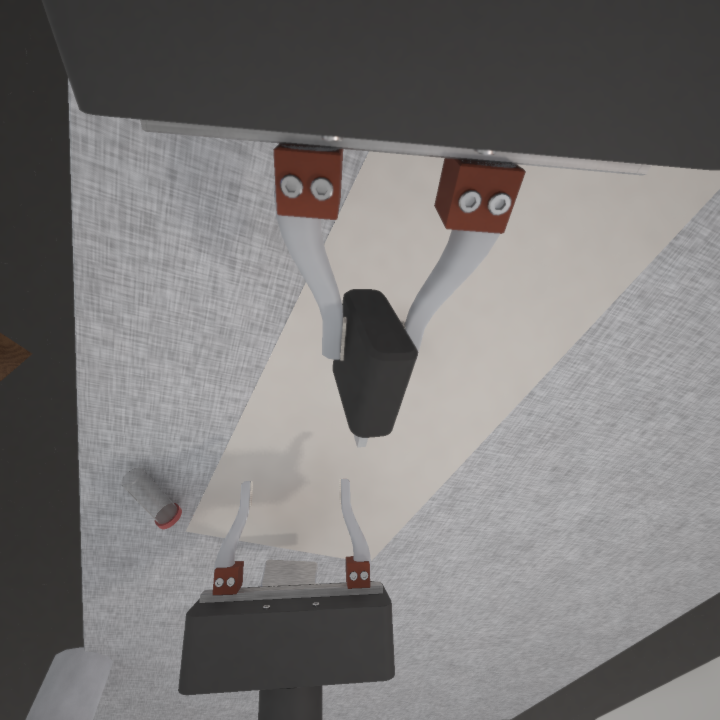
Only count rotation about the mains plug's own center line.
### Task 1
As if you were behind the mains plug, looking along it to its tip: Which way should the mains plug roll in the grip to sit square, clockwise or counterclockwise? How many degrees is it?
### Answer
clockwise, 15°

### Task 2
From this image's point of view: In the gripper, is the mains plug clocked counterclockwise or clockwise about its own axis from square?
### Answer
counterclockwise

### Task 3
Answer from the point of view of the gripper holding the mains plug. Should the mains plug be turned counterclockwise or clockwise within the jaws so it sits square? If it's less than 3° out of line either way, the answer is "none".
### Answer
clockwise
